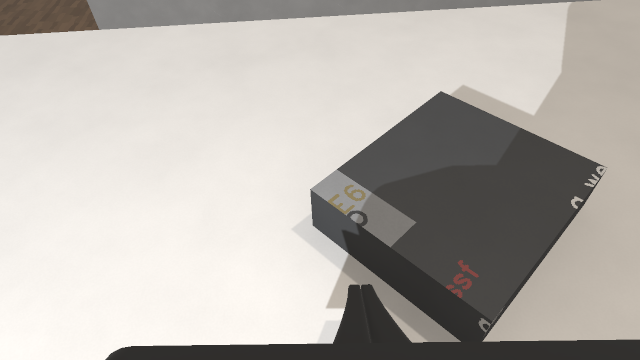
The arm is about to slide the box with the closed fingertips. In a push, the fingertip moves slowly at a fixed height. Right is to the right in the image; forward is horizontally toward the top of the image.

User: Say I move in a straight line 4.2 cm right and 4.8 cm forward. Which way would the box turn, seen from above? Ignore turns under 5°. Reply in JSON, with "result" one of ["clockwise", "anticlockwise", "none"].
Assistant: {"result": "none"}
